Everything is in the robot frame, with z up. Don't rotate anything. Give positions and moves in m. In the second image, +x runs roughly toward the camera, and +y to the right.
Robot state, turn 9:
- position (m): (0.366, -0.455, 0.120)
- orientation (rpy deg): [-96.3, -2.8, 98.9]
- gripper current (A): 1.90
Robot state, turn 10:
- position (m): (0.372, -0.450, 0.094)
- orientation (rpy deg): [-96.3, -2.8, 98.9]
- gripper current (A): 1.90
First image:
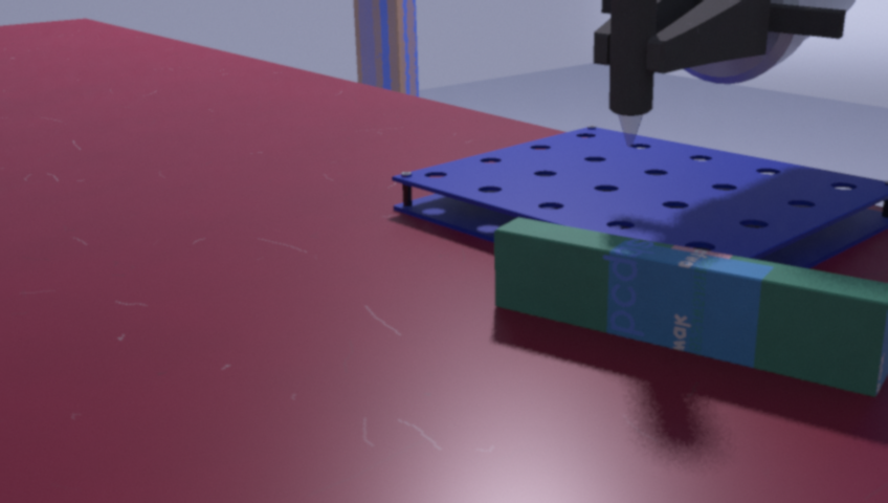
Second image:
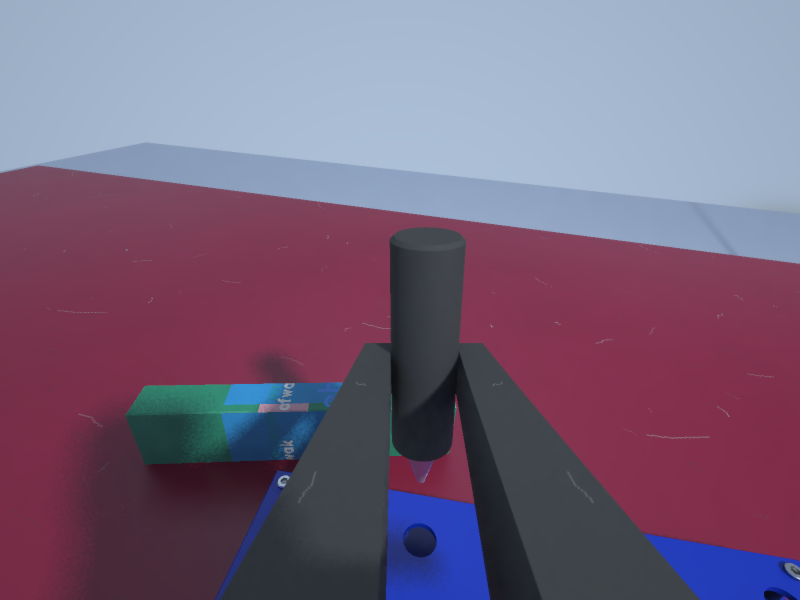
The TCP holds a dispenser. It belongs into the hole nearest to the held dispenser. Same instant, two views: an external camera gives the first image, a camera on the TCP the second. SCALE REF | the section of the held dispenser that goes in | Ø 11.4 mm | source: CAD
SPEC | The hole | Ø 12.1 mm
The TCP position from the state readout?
(0.372, -0.450, 0.094)
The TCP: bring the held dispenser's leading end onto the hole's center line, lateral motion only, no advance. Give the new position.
(0.371, -0.448, 0.094)
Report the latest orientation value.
[-96.3, -2.8, 98.9]
